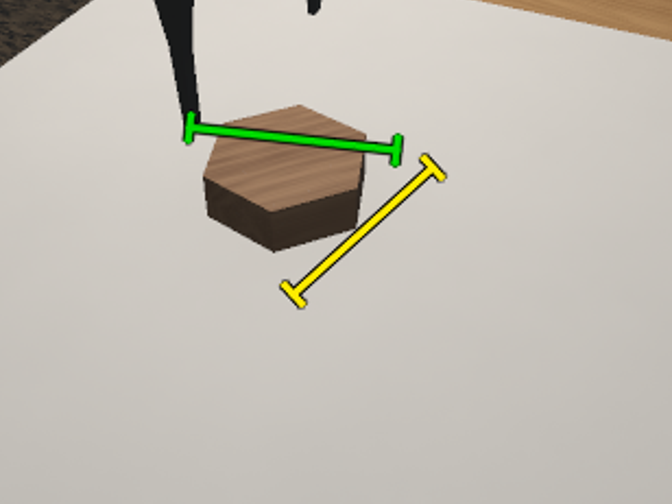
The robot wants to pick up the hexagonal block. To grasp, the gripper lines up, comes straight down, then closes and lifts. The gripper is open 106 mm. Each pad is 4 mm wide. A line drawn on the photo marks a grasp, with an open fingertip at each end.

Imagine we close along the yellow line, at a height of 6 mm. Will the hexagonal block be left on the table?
Yes
